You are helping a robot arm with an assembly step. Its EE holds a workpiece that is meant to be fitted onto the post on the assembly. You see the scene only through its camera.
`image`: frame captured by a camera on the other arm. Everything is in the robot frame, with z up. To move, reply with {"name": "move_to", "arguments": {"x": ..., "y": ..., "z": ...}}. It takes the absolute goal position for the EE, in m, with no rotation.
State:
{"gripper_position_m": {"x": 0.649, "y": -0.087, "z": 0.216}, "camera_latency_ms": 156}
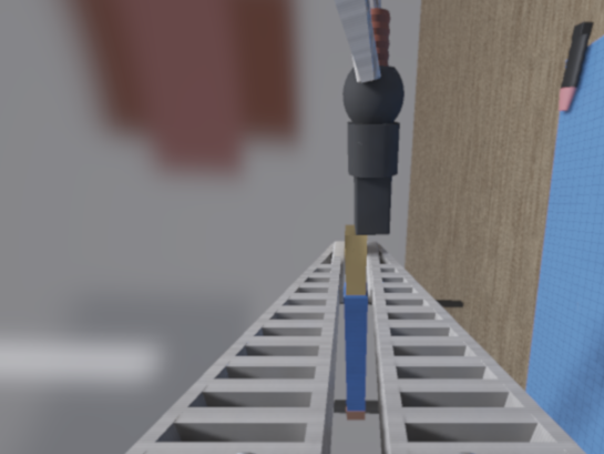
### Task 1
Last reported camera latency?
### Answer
156 ms
